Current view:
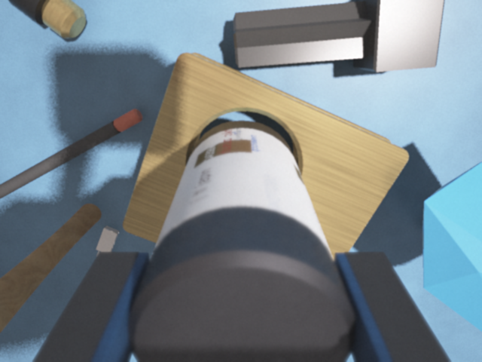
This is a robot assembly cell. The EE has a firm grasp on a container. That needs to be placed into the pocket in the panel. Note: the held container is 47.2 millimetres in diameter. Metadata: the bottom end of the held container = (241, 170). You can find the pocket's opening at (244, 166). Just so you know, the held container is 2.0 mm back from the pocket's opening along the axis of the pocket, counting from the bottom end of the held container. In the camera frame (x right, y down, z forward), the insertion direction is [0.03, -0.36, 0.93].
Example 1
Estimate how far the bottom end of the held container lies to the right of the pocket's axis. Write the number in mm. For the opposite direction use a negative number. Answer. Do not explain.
-1
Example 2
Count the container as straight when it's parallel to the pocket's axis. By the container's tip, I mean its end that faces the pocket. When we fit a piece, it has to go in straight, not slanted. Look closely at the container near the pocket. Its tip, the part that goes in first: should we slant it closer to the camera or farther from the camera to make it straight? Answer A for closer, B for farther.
B
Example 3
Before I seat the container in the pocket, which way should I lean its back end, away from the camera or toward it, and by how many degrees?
Toward the camera, by 4 degrees.
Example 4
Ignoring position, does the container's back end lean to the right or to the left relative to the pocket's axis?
Right
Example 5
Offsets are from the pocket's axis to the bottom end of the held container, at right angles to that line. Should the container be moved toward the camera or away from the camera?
toward the camera
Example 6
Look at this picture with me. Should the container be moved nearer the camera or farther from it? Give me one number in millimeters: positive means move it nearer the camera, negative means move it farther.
+1 mm
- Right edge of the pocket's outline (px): (298, 171)
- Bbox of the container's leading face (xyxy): [193, 123, 289, 211]
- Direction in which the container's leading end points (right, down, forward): [0.00, -0.43, 0.90]
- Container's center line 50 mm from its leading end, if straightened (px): (236, 225)
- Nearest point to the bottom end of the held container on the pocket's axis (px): (243, 168)
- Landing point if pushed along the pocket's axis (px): (241, 169)
